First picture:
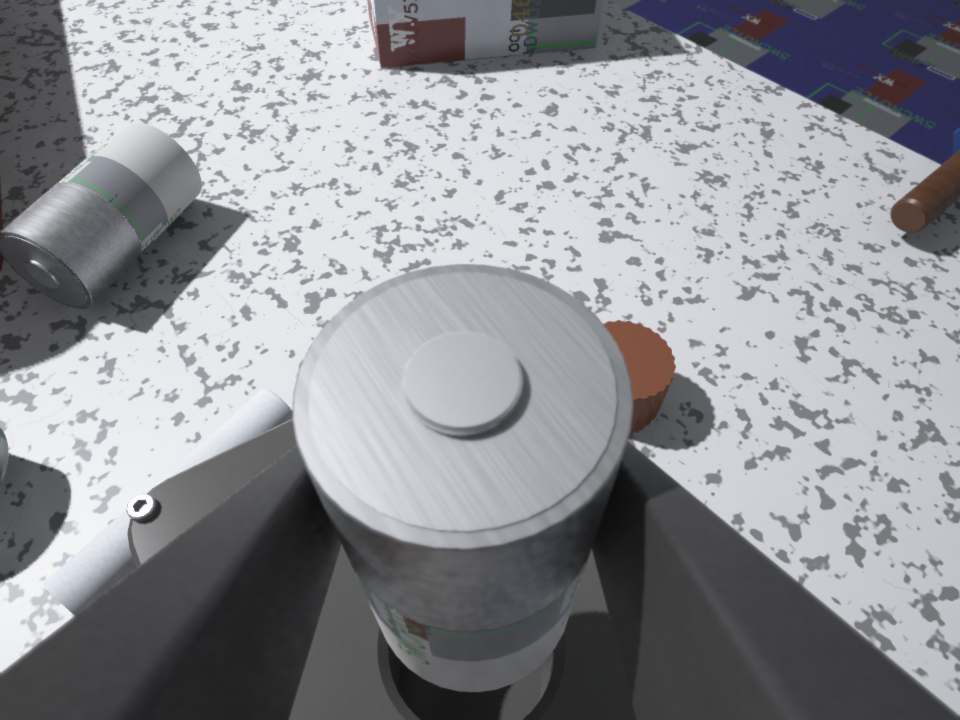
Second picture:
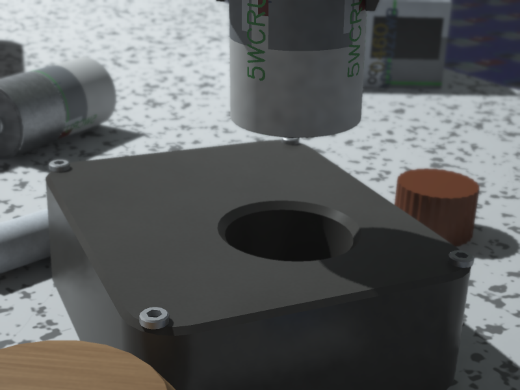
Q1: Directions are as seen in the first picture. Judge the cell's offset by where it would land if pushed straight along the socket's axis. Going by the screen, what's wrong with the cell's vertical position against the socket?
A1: It's high
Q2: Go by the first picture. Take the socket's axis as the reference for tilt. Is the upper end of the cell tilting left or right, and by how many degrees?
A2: Left, 2 degrees
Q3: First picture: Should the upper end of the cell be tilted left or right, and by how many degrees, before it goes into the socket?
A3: Right, 2 degrees
